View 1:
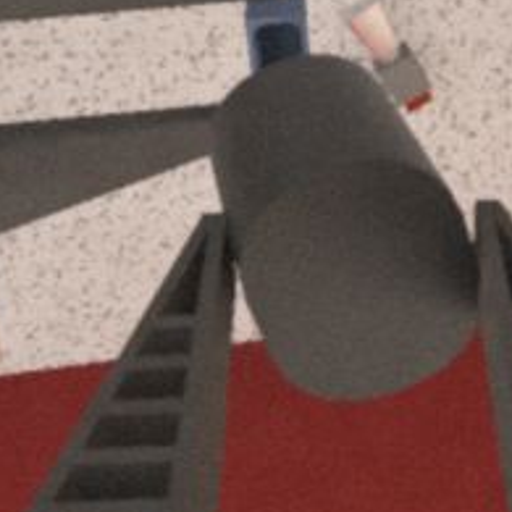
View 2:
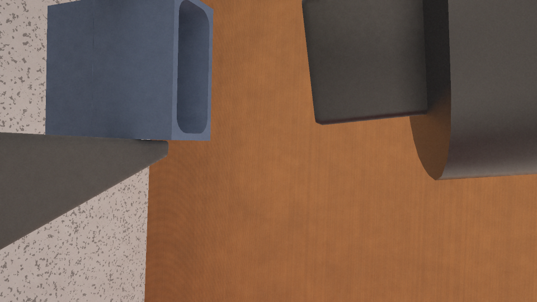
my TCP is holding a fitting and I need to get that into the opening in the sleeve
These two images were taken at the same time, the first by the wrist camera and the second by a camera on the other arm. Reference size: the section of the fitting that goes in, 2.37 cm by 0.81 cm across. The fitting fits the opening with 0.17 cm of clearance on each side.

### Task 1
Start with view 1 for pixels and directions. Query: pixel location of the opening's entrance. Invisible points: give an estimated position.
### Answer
(281, 75)
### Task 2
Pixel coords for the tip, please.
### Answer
(295, 125)
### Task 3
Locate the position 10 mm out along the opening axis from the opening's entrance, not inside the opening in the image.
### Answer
(281, 96)
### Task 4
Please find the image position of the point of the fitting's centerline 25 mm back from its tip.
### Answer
(317, 174)
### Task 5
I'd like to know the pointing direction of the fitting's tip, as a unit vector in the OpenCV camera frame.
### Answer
[-0.22, -0.50, 0.84]
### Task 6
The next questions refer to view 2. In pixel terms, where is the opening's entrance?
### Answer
(194, 69)
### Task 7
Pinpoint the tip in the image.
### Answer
(310, 63)
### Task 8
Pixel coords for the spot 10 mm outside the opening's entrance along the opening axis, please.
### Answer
(236, 66)
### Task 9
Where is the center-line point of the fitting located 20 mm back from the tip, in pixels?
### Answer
(421, 47)
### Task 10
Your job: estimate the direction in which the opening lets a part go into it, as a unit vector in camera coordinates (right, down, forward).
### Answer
[-0.92, -0.03, 0.39]
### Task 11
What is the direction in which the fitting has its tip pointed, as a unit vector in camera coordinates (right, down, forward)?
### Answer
[-0.97, 0.09, 0.23]
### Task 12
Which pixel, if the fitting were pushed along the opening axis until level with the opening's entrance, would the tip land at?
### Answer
(202, 69)
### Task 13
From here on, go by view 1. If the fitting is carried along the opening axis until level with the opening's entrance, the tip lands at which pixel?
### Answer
(293, 72)
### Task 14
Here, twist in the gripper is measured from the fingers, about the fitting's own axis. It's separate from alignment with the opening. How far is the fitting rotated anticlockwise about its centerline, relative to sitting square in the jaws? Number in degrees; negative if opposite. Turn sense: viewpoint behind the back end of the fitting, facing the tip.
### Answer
15
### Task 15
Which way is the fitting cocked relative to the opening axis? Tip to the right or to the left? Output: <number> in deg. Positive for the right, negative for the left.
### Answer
-9
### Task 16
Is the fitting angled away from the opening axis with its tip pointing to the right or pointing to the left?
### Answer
Left
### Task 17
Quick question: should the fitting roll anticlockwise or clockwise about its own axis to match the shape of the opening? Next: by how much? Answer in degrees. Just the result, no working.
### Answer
14 deg clockwise
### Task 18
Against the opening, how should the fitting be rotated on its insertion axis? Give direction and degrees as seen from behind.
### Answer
Clockwise 14°
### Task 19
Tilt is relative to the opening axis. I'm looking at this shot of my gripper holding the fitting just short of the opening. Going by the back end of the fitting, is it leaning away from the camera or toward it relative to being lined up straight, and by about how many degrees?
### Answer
Toward the camera, 7°
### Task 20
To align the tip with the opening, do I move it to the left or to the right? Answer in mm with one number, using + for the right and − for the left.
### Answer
-3.0
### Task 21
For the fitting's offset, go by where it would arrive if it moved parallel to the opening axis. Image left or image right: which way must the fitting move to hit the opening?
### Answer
Image left
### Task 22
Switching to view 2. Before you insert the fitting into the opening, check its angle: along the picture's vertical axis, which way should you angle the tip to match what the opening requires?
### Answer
Up
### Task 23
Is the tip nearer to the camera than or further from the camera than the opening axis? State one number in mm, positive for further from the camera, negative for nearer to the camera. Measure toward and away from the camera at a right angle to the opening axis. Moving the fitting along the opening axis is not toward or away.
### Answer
3.1
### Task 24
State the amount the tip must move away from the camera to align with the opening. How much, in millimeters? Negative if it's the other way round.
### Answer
-3.1
